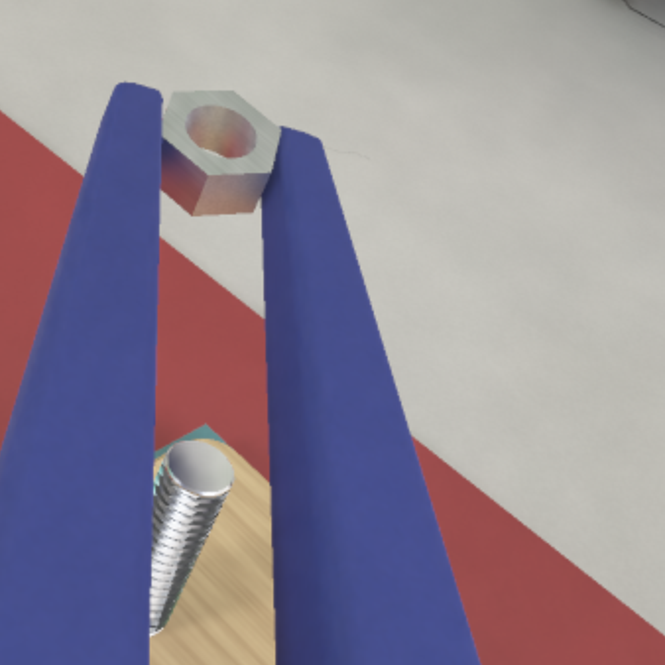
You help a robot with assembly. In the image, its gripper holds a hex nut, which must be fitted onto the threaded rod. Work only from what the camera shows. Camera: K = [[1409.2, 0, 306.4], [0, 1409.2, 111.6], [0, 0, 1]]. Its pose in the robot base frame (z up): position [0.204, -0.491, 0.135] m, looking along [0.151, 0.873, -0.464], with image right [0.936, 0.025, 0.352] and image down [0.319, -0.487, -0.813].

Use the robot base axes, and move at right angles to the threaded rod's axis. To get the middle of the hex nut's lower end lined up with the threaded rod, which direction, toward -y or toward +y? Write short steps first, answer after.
Move to the right ≈ 12.1 mm, along [0.99, -0.16, 0.00]
Move further from the camera ≈ -21.7 mm, along [0.16, 0.99, 0.00]
y: 12.1 × -0.16 + -21.7 × 0.99 = -23.4 mm
Answer: -y
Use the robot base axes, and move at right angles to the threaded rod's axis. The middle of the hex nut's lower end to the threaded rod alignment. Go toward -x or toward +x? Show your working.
Move to the right ≈ 12.1 mm, along [0.99, -0.16, 0.00]
Move further from the camera ≈ -21.7 mm, along [0.16, 0.99, 0.00]
x: 12.1 × 0.99 + -21.7 × 0.16 = 8.5 mm
Answer: +x
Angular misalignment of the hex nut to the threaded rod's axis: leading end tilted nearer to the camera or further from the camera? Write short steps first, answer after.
Leading end at [204, 174]
10 mm back along its center line: [229, 110]
If it were straight, that would be at [233, 101]
The difference has a component of 8.2 px nearer to the camera
At about 4.42 px/mm, that's 8.2 / 4.42 = 1.9 mm
Its upper end leans asin(1.9 / 10) = 11° that way, so its leading end points further from the camera
Answer: further
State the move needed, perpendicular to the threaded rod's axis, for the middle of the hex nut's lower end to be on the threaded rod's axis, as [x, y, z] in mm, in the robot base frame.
[8.5, -23.4, 0.0]
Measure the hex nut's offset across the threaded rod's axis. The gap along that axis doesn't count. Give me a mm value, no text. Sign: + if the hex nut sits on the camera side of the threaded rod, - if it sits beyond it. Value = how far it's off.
-21.7
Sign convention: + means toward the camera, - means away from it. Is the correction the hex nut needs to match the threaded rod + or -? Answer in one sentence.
The correction is +.
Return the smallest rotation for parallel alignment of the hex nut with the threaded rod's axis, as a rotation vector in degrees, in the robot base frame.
[-11, 1, 0]
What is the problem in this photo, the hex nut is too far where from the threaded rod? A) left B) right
A
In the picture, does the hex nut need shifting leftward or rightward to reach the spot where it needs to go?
It needs shifting rightward.
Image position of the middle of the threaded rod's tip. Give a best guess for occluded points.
[200, 466]
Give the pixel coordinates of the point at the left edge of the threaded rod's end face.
[167, 451]
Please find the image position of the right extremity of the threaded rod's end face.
[234, 480]
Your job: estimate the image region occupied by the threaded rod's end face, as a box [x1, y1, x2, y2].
[166, 439, 234, 494]
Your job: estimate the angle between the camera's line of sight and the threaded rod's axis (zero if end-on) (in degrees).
48°
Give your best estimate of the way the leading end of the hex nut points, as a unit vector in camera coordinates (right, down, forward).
[-0.32, 0.72, 0.62]
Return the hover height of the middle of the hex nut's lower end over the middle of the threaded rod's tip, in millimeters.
20.0 mm
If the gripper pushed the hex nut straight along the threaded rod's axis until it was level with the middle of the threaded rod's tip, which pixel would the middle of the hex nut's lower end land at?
[150, 307]
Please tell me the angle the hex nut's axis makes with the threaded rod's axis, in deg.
11°
